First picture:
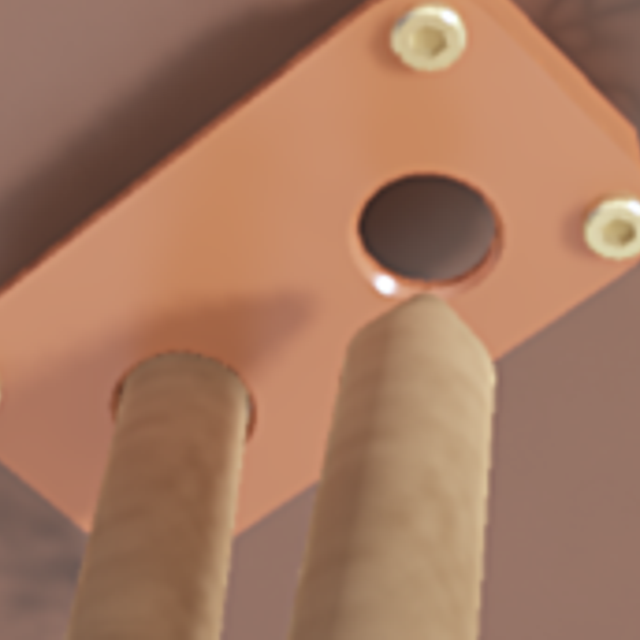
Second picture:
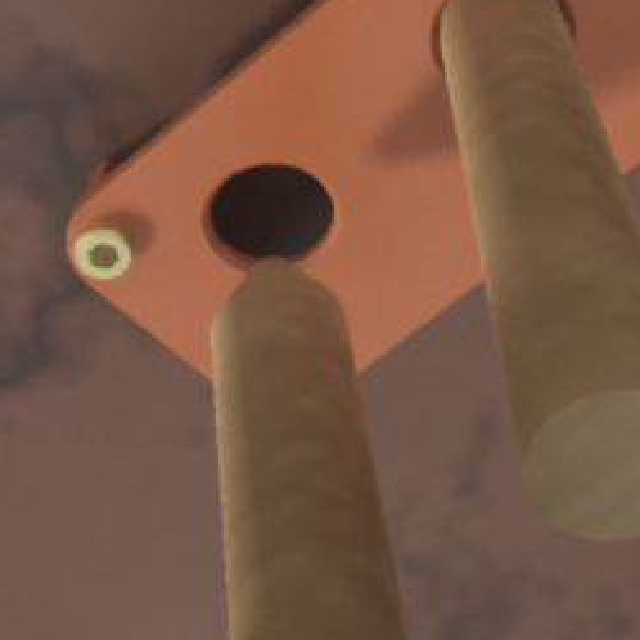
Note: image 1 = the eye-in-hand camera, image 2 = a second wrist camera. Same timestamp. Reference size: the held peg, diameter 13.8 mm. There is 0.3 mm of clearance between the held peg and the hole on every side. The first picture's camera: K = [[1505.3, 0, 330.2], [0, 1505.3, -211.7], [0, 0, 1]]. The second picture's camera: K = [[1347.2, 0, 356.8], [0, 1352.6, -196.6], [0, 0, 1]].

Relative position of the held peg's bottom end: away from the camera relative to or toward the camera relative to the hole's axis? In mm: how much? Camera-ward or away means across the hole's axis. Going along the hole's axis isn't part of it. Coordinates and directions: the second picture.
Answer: Toward, 1 mm
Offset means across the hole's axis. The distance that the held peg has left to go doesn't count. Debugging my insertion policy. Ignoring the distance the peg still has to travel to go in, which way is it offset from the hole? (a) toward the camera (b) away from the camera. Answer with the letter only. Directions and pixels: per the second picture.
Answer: a
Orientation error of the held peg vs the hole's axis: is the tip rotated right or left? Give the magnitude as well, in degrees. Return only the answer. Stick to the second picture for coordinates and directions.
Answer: Left, 6°
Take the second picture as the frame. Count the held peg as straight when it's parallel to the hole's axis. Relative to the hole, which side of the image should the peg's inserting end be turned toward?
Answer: Right
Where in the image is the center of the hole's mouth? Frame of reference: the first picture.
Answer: (426, 237)
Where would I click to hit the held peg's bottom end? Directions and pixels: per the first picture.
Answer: (426, 312)
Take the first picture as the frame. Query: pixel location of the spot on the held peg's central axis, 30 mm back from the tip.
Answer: (391, 571)
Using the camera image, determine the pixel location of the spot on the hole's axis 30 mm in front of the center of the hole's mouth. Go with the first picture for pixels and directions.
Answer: (432, 466)
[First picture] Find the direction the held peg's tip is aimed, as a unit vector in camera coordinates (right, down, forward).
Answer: [0.15, -0.34, 0.93]
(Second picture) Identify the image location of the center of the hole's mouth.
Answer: (272, 220)
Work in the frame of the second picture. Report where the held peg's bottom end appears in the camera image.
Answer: (271, 274)
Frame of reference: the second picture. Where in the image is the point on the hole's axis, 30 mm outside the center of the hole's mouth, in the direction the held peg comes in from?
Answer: (266, 429)
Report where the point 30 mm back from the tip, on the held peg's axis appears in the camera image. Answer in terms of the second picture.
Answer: (303, 513)
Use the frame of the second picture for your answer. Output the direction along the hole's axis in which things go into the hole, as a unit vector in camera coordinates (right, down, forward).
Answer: [-0.04, -0.36, 0.93]
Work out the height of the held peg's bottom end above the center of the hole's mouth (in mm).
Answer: 10 mm
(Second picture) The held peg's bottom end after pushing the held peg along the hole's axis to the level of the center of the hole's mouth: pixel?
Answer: (273, 213)
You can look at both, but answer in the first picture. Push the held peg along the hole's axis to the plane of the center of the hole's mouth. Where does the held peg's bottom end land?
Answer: (424, 245)
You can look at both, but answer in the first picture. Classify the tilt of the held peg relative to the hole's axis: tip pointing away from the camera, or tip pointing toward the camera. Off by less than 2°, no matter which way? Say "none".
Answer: none
